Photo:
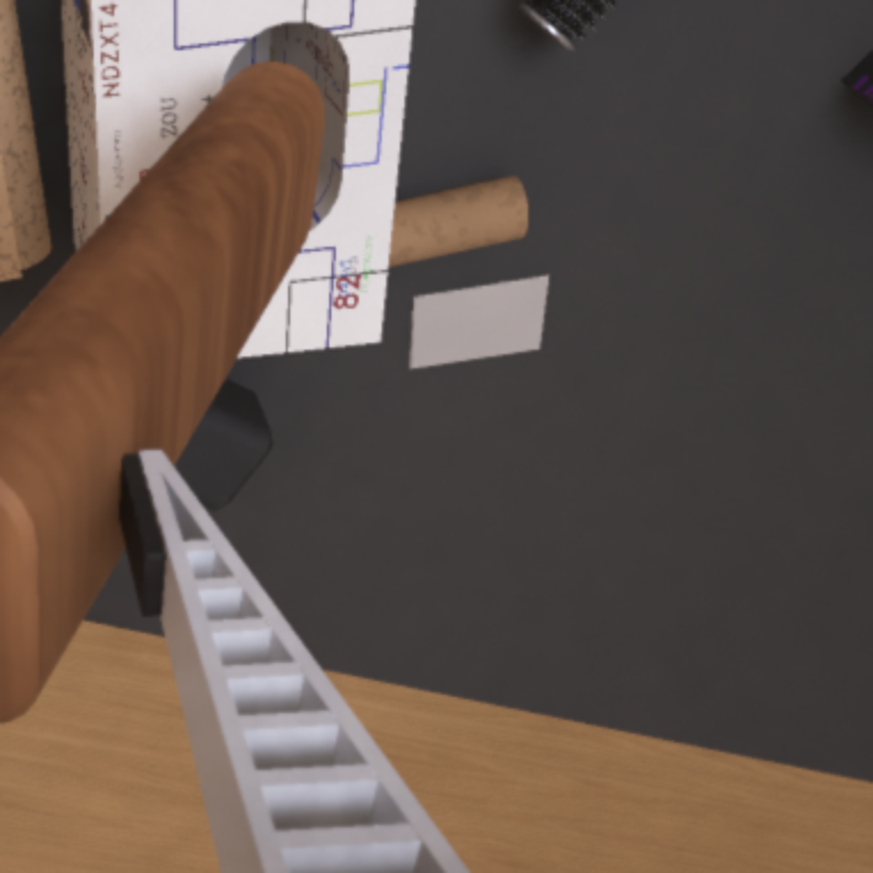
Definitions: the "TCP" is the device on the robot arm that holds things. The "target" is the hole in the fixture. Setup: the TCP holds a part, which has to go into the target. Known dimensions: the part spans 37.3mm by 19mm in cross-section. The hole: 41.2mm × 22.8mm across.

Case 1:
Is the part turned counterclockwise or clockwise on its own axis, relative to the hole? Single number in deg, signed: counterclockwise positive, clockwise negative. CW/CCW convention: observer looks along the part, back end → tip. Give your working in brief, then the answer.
Across its tip, its midline runs from (220, 161) to (312, 171)
Matched to the hole, that would run from (220, 163) to (313, 168)
So it's rolled about 4° clockwise
So: -4
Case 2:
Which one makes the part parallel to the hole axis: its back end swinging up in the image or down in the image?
Up
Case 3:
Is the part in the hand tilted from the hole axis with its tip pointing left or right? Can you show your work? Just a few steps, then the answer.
Tip at (265, 166)
50 mm back along its center line: (181, 283)
If it were straight, that would be at (340, 287)
The difference has a component of 149.1 px left
At about 6.66 px/mm, that's 149.1 / 6.66 = 22.4 mm
Its back end leans asin(22.4 / 50) = 27° that way, so its tip points right
So: Right
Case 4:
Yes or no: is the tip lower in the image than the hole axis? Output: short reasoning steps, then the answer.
Tip at (265, 166), hole at (282, 138)
Gap along the axis ≈ 8.1 mm
Pushed straight in, it lands at (256, 150)
Its miss has a component of 12.2 px down in the image
Scale that way ≈ 5.46 px/mm
Offset = 12.2 / 5.46 = 2.2 mm
So: Yes
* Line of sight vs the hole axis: 24 degrees
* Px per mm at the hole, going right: 5.5
